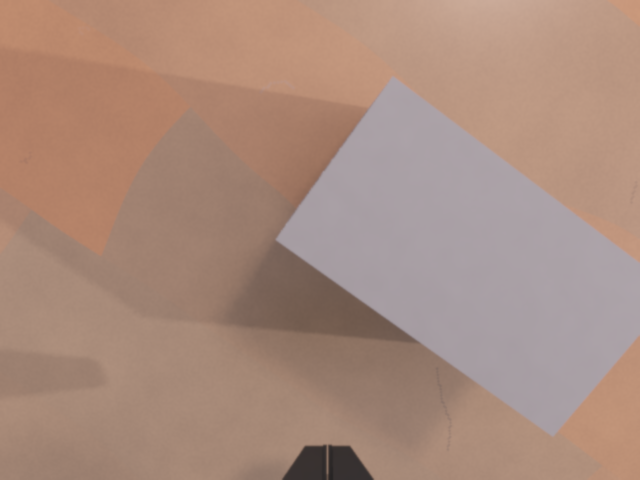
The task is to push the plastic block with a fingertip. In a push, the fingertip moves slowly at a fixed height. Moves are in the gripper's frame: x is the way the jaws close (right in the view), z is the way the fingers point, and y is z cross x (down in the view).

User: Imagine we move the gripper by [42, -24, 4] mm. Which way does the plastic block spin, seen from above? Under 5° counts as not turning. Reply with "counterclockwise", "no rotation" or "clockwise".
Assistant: counterclockwise

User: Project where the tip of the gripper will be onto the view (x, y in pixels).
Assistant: [524, 347]

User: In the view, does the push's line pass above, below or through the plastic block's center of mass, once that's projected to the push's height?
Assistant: Below it
